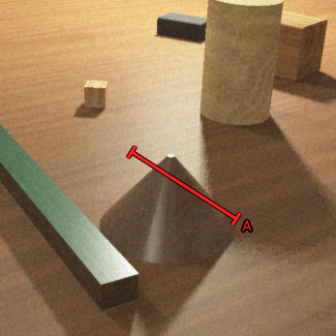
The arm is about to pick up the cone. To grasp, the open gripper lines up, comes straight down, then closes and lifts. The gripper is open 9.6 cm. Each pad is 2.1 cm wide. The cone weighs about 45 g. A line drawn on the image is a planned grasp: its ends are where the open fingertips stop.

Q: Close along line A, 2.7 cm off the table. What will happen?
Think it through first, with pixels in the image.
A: Open fingertips: [131, 152] and [236, 218]
Way in: clear.
The fingers overlap it by 1.8 cm from their tips.
They meet a corner or a slope.
That's too steep for friction to hold.
Answer: It slips out of the fingers as they lift.
